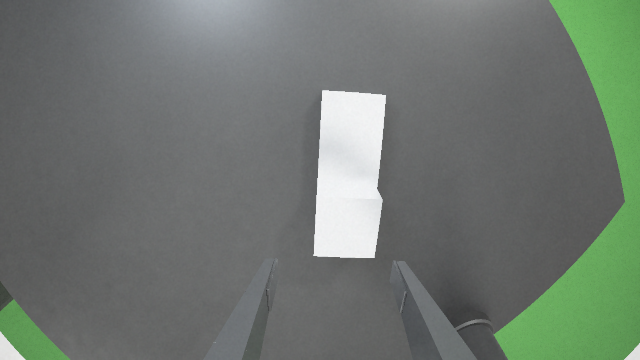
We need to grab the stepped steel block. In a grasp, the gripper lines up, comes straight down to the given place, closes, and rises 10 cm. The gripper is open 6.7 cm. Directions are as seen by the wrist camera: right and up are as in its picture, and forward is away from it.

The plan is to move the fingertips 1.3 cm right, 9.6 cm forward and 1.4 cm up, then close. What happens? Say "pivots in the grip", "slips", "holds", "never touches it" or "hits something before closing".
pivots in the grip
